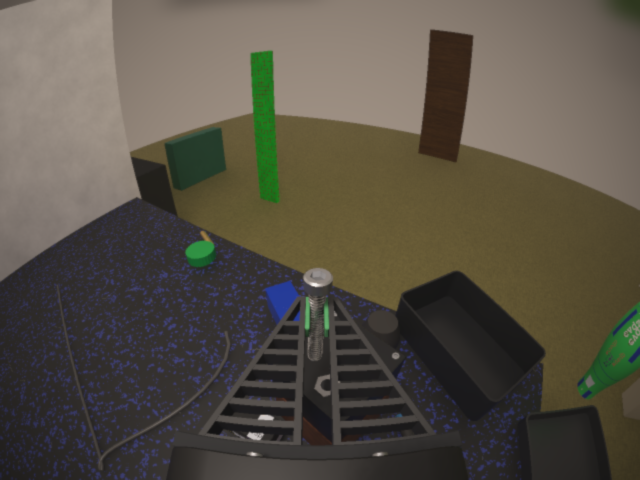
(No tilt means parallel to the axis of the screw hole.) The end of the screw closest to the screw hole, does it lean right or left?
It leans left.
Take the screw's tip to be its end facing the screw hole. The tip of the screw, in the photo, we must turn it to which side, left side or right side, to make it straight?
right
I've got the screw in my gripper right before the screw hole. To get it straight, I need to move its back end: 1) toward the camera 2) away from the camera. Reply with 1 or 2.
1
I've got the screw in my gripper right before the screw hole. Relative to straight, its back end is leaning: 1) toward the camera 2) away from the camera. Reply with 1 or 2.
2
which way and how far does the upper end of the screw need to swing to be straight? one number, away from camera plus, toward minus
-4°
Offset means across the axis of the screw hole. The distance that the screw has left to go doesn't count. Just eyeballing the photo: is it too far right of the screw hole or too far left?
It's too far left.
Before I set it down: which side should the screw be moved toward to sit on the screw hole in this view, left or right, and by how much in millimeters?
Right, 7.8 millimeters
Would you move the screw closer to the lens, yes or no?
Yes
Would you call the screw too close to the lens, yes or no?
No
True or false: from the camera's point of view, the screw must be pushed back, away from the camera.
False
